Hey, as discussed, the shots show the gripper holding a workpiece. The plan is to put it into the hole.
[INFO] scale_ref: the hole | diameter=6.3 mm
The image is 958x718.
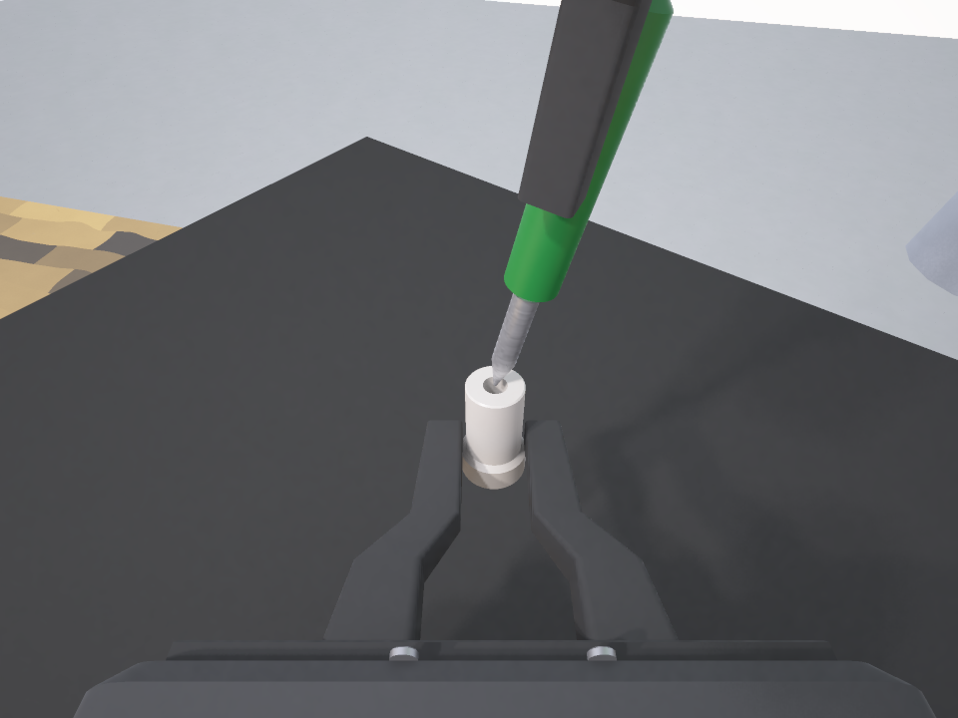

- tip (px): (495, 384)
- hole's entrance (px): (495, 385)
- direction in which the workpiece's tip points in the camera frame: [-0.21, 0.67, 0.71]
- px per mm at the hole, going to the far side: 2.8
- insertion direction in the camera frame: [0.00, 0.75, 0.66]
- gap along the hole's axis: 0.2 mm
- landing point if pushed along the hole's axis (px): (495, 385)

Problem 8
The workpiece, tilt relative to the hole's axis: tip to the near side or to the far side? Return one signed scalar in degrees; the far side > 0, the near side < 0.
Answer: +4

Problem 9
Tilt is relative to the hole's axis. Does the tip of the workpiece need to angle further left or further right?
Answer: Further right

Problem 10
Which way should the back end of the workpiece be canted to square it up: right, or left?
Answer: It should be canted left.
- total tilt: 13°
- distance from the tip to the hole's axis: 0.0 mm
